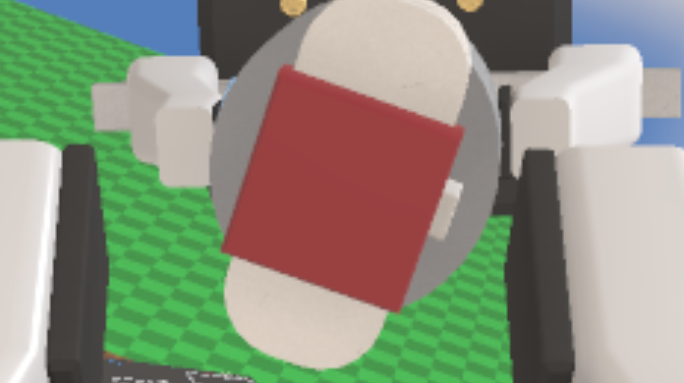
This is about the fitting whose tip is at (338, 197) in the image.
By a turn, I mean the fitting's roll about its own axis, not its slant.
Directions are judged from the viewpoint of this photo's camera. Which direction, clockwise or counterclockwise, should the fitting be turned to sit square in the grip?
counterclockwise
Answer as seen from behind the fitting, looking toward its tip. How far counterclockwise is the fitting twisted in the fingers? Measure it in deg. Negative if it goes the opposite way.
21
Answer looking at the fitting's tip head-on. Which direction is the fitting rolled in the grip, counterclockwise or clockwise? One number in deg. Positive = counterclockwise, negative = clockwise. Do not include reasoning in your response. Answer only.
-21
